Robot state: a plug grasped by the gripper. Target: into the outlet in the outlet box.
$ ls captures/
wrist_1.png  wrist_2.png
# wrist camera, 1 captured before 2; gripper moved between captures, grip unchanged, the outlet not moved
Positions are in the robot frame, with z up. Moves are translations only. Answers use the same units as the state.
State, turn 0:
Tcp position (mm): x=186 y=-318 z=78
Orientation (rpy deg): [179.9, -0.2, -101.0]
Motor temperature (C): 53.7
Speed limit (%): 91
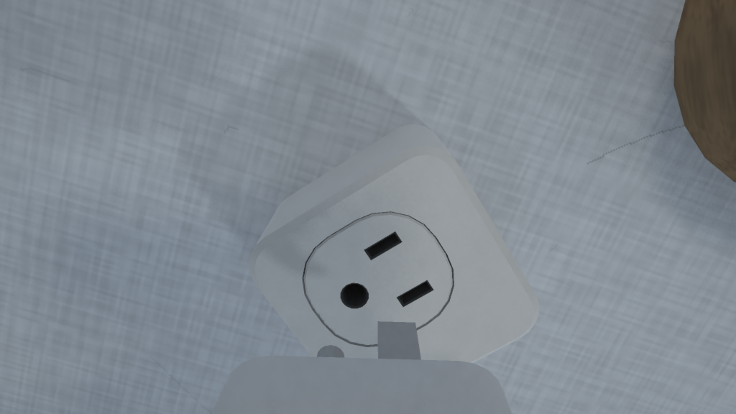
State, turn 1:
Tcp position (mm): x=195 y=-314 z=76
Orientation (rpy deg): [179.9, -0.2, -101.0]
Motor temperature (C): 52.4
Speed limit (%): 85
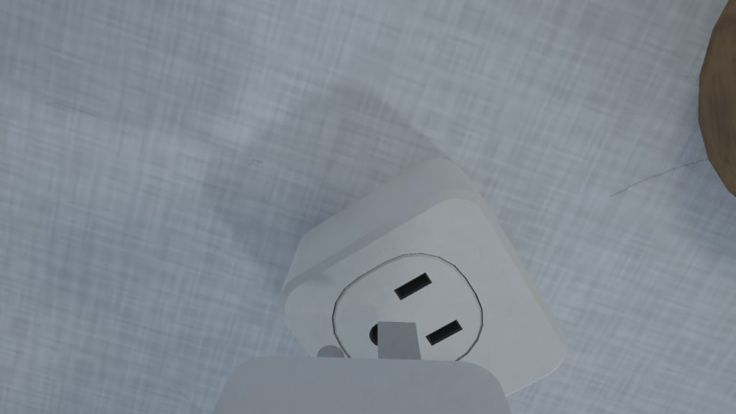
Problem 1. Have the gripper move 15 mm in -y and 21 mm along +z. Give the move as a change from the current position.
x=0 y=-15 z=21
